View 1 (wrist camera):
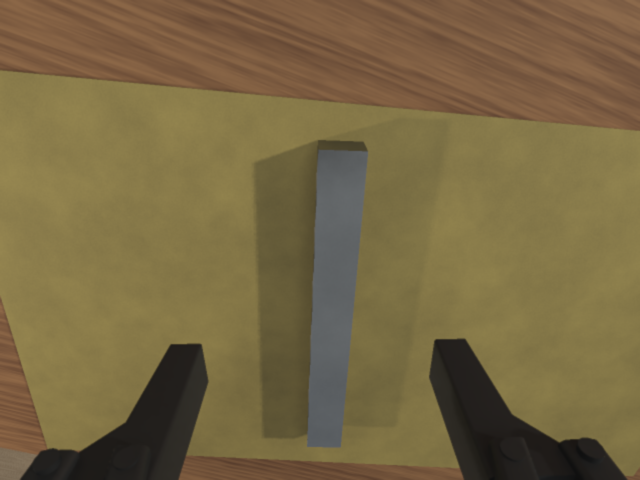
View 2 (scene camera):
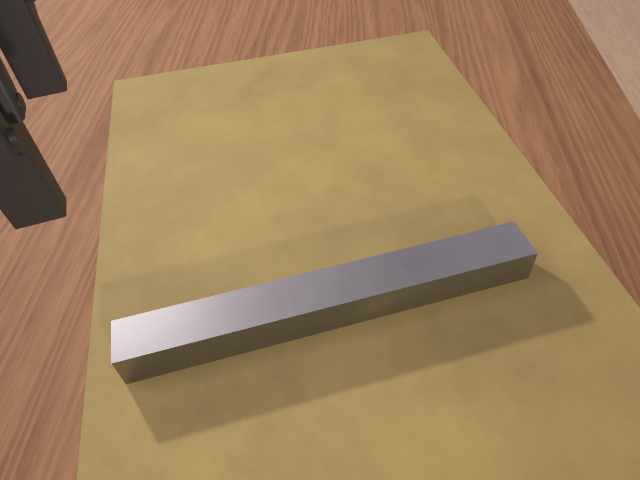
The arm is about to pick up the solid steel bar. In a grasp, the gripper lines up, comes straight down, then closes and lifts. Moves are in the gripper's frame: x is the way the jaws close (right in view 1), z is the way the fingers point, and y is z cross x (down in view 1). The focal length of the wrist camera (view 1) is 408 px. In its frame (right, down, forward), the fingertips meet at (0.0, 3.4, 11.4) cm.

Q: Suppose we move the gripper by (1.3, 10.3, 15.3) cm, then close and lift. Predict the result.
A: It's held firmly, and lifts cleanly.

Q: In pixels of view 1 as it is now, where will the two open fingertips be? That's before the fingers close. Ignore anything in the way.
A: (292, 318) and (379, 317)

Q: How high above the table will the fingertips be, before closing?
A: 0.7 cm

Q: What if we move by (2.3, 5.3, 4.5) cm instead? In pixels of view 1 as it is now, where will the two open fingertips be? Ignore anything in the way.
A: (299, 379) and (444, 376)

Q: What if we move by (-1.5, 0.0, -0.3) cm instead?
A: (145, 373) and (378, 368)

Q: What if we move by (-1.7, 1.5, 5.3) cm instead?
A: (199, 299) and (352, 297)

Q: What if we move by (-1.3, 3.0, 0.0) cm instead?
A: (176, 437) and (379, 432)

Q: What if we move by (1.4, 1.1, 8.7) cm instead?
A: (280, 250) and (411, 248)

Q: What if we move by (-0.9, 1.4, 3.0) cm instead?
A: (205, 333) and (380, 330)

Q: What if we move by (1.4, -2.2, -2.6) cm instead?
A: (230, 370) and (548, 364)

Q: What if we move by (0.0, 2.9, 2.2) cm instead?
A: (231, 381) and (406, 378)
